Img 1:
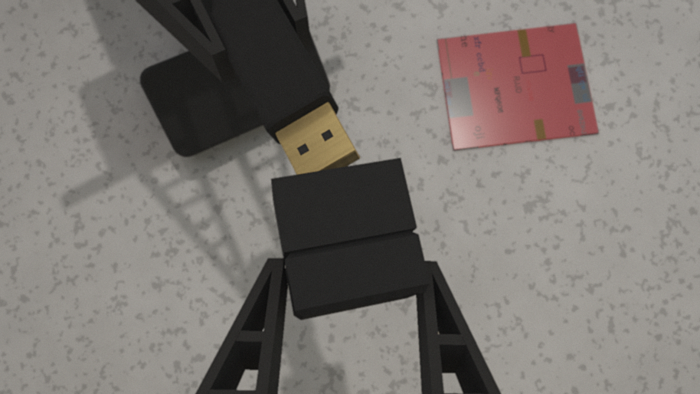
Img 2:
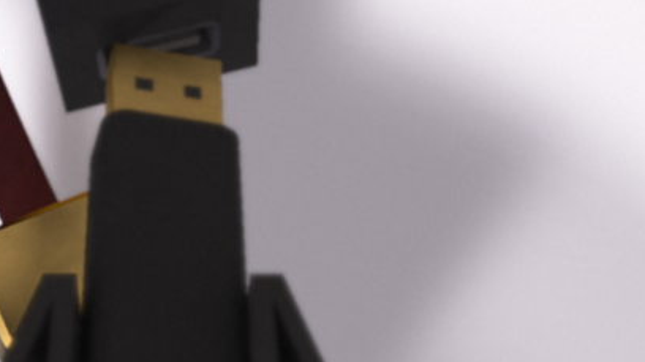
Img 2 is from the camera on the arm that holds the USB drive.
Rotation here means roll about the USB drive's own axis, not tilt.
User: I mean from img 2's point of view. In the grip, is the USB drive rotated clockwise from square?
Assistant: yes
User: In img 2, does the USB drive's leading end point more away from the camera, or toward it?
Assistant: away
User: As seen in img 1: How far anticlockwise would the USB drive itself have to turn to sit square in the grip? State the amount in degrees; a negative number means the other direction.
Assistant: -13
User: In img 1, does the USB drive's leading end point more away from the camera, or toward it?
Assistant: toward
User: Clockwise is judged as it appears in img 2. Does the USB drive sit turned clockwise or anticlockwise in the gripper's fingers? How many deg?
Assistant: 13° clockwise
